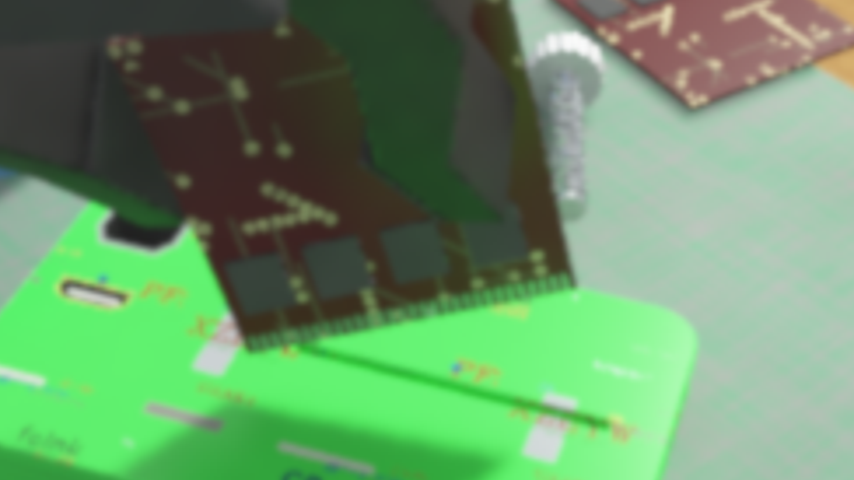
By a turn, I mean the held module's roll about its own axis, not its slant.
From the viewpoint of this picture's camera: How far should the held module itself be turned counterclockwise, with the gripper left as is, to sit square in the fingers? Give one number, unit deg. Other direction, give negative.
-18
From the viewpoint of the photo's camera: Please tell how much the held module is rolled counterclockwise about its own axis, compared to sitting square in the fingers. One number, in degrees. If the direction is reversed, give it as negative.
18
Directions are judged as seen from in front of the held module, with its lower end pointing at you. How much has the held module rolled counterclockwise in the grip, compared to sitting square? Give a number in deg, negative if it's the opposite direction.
-18
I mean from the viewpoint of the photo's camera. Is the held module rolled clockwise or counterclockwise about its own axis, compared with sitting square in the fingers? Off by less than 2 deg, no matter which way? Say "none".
counterclockwise
